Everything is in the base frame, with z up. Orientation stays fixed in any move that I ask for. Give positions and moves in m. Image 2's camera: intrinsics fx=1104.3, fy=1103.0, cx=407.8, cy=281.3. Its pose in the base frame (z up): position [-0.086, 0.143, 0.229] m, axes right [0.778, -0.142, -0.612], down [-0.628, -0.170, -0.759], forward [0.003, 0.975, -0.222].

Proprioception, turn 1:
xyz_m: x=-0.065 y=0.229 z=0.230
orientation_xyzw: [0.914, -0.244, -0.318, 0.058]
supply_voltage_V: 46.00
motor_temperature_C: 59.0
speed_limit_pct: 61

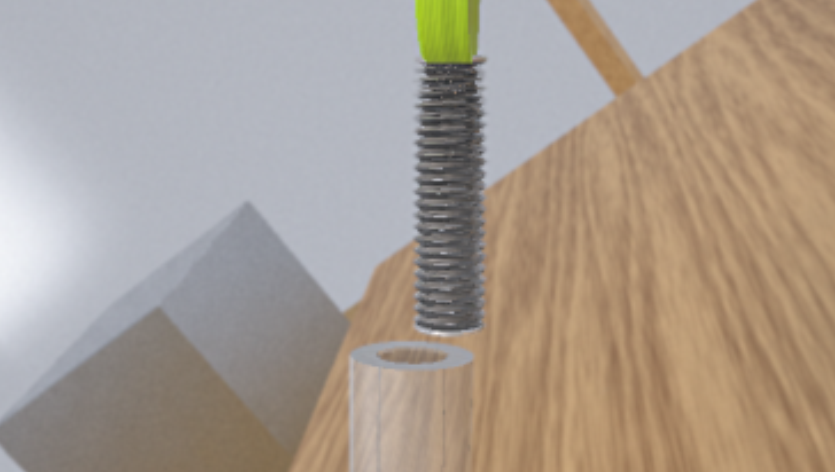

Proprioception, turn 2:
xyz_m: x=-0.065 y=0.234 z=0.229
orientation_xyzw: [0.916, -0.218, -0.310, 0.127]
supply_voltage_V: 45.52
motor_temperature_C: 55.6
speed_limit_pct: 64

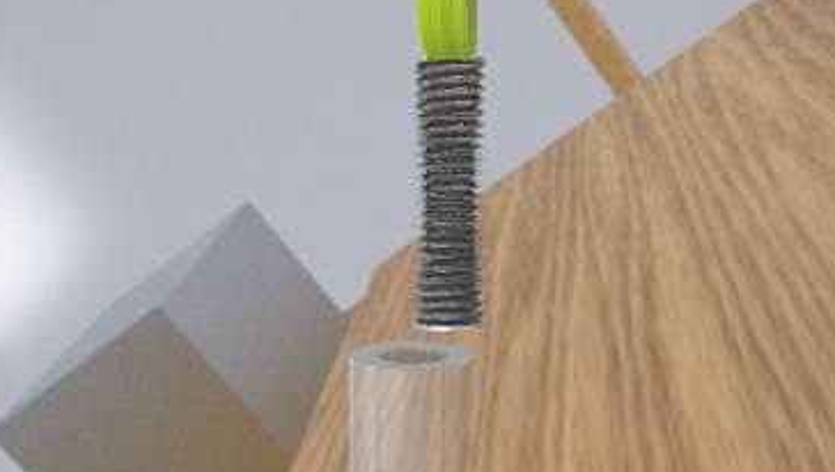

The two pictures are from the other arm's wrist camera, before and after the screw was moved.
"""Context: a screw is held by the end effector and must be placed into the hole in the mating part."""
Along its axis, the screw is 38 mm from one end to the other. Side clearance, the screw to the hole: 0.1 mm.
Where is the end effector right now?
x=-0.065 y=0.234 z=0.229
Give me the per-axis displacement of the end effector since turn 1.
x=0.000 y=0.005 z=-0.001
